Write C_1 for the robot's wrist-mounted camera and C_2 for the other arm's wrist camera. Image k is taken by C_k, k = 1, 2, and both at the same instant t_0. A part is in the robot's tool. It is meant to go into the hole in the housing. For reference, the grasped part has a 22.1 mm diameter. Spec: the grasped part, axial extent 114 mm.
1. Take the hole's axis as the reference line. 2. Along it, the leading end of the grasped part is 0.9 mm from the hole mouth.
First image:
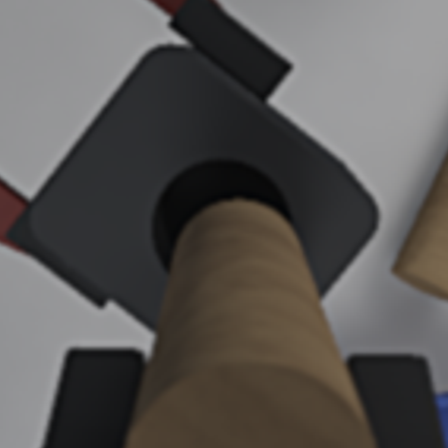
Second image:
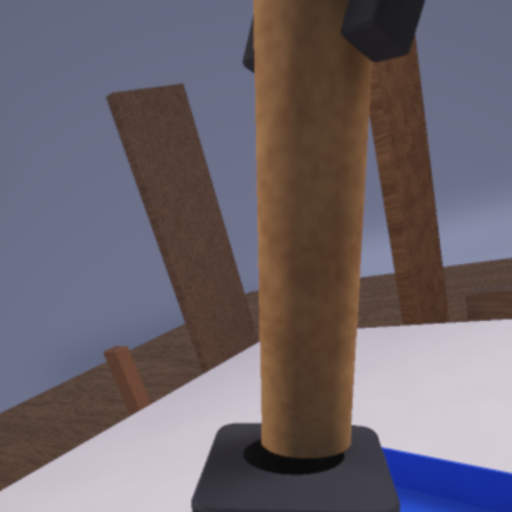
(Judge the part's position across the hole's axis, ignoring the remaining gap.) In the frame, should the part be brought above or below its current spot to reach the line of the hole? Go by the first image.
Above
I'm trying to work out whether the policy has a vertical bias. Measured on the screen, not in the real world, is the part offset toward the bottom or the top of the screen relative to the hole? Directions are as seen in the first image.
Bottom
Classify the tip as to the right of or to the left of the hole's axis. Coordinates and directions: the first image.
Right
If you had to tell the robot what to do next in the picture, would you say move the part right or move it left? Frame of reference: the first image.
I'd say move it left.
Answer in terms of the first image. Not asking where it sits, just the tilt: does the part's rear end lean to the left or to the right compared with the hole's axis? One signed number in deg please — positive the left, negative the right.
-1.1
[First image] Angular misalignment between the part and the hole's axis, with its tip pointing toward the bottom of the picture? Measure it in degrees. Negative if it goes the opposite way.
-0.1
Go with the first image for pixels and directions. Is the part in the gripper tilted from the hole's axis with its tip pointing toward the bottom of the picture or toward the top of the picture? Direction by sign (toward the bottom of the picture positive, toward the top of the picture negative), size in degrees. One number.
-0.1
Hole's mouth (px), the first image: (221, 229)
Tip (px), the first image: (238, 264)
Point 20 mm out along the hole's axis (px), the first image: (218, 246)
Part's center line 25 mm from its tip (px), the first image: (239, 291)
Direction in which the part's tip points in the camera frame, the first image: [0.02, -0.12, 0.99]
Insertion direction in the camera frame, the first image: [0.04, -0.11, 0.99]
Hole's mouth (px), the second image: (293, 453)
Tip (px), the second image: (306, 441)
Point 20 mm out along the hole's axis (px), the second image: (295, 370)
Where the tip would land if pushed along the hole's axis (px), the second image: (306, 444)
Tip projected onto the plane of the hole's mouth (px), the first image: (238, 263)
